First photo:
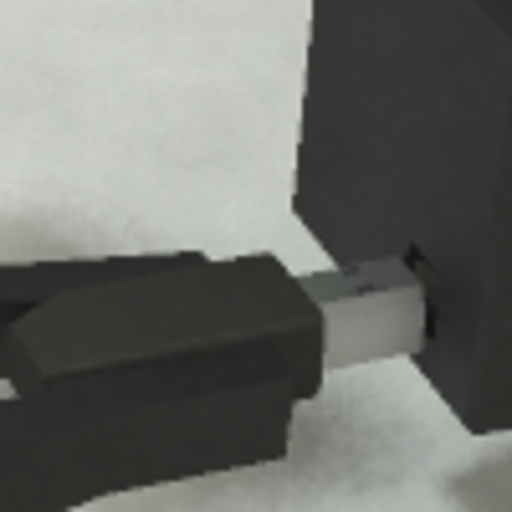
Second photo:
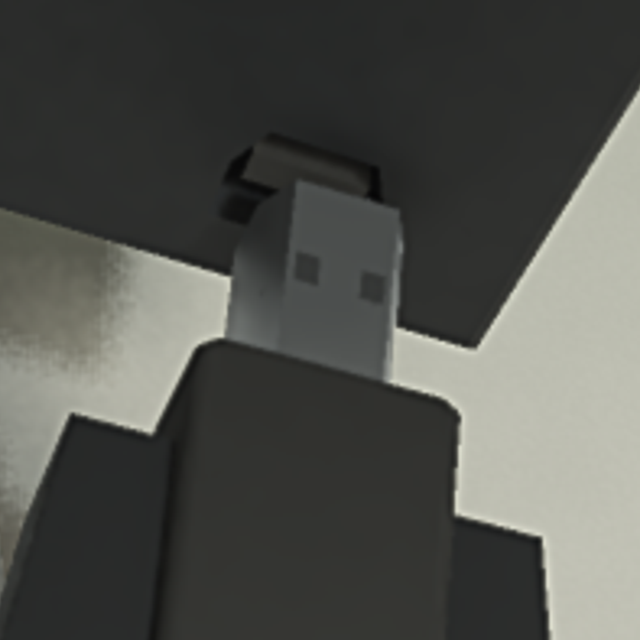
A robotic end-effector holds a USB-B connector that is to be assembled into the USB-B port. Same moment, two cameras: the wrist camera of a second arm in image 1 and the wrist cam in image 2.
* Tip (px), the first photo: [408, 300]
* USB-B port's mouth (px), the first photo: [419, 288]
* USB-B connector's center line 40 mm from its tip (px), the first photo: [30, 376]
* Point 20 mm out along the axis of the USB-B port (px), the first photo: [231, 317]
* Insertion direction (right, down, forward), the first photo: [0.98, -0.15, 0.13]
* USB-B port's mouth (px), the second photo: [303, 194]
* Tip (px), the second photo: [327, 230]
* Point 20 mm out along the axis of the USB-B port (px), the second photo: [261, 498]
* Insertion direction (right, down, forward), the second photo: [0.00, -0.85, 0.52]
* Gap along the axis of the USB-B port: 1.8 mm
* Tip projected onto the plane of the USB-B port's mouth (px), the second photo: [330, 204]
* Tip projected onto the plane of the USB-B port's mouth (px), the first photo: [426, 297]

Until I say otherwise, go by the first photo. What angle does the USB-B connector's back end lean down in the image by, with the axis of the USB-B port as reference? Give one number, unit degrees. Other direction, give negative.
3

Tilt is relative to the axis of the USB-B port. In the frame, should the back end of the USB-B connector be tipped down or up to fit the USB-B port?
up

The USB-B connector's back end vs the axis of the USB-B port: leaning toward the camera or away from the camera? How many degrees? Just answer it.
0°

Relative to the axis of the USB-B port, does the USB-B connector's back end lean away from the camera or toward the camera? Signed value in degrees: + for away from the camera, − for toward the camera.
0

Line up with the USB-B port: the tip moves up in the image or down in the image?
Up

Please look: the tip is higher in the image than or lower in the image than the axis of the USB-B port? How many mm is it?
Lower, 1.0 mm

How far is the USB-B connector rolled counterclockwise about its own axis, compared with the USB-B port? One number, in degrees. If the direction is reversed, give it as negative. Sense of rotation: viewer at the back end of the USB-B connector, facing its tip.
0

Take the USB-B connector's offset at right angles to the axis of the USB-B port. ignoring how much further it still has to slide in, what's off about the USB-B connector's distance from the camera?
it's too close

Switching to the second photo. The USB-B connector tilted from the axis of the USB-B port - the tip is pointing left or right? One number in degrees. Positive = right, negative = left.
-1
